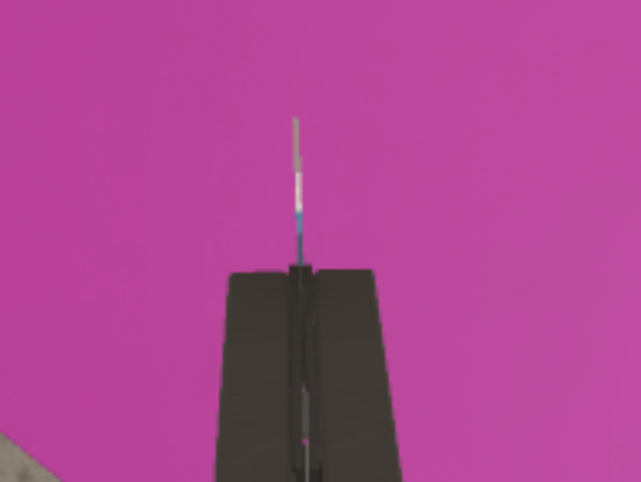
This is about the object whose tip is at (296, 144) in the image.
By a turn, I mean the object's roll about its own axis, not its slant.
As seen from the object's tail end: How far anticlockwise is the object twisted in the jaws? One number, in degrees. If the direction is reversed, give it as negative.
0
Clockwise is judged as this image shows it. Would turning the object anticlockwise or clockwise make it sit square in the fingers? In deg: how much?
0 degrees
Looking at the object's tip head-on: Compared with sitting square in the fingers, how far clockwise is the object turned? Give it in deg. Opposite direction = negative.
0
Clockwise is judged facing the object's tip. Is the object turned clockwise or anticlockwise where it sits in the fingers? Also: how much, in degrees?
0 degrees
